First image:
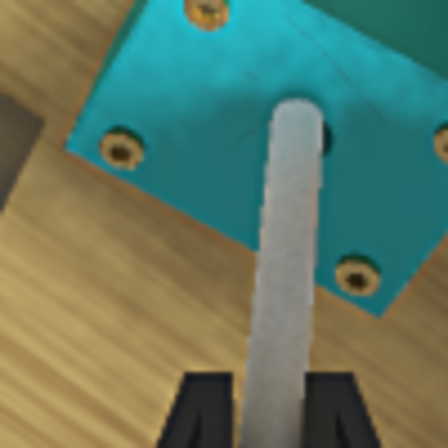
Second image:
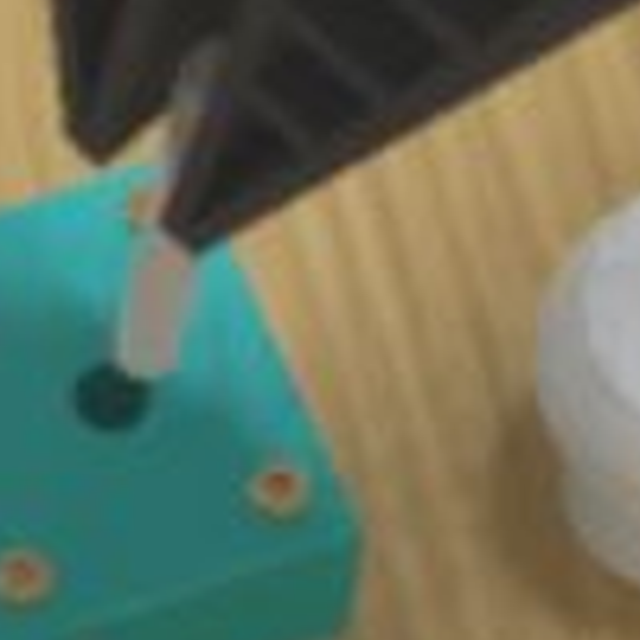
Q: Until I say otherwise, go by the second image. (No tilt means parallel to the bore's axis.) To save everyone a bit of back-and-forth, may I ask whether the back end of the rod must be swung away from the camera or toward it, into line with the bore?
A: Away
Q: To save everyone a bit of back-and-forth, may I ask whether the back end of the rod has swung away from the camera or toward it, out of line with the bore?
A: Toward
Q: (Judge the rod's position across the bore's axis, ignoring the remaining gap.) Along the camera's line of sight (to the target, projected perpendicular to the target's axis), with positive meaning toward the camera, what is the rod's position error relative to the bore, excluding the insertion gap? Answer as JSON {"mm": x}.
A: {"mm": -3}
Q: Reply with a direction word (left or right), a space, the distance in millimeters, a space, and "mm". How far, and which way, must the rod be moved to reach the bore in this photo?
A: left 3 mm
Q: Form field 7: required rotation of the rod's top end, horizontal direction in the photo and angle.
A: Left, 6°
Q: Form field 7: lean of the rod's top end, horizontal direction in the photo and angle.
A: Right, 6°
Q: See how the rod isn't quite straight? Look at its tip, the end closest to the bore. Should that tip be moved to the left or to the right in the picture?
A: Right
